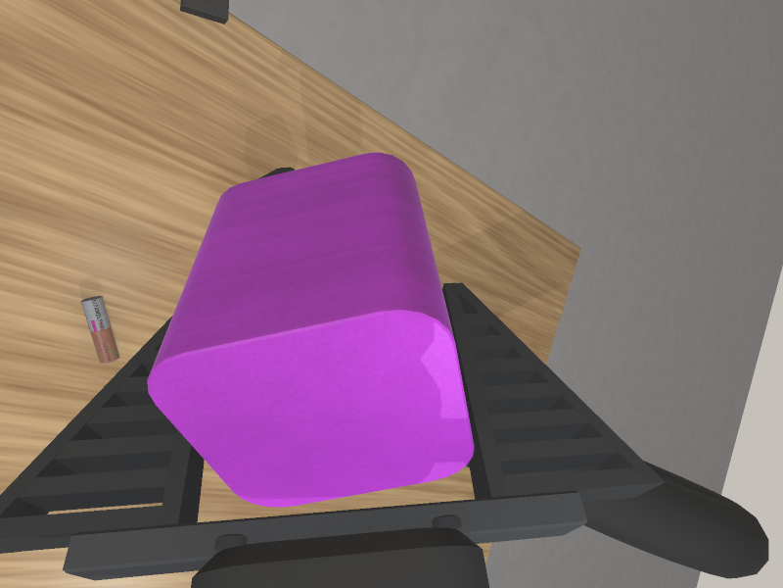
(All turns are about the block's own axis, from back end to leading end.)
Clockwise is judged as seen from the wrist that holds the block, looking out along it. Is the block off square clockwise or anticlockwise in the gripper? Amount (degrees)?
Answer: anticlockwise, 15 deg
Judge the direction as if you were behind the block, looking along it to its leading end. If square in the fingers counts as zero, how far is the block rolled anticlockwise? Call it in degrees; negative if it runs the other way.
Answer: 15
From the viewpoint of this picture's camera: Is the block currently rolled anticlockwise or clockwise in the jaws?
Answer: anticlockwise
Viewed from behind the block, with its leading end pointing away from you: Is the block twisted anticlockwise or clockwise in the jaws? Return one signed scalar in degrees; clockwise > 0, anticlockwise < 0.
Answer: -15
